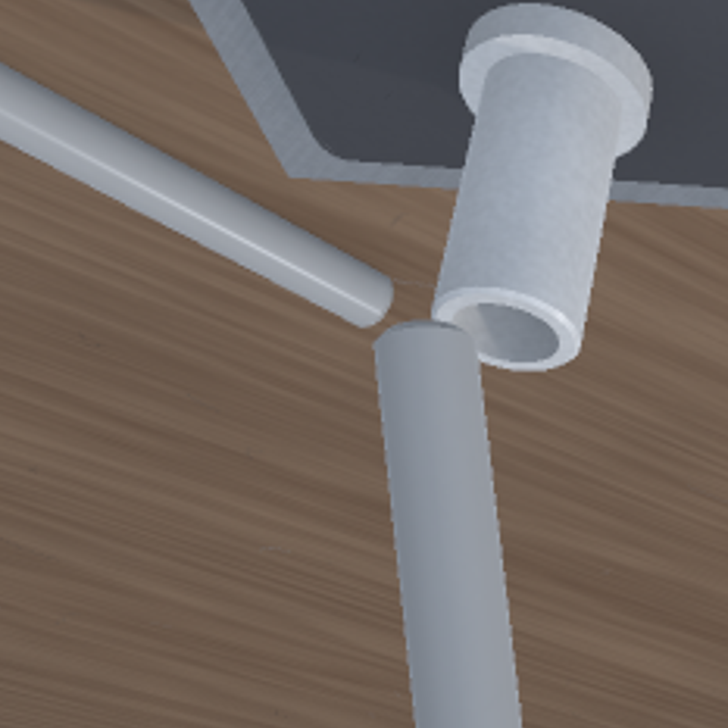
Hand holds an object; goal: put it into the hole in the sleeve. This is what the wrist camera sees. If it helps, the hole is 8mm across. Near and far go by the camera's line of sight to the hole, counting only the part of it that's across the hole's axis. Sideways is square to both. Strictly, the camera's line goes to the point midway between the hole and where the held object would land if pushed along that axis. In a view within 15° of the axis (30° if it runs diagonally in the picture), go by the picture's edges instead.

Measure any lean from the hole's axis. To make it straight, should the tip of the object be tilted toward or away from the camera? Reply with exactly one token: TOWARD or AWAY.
AWAY

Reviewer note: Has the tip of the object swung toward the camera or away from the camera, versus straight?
The tip has swung 9° toward the camera.

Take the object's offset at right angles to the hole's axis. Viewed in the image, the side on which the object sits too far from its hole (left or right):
Left

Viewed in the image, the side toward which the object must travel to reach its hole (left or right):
Right

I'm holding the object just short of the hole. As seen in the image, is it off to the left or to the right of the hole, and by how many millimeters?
To the left, 5 mm

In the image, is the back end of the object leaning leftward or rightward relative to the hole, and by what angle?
Rightward, 17°

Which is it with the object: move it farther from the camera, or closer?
Move it farther from the camera, 9 mm.

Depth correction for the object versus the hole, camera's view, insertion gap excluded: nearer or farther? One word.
farther
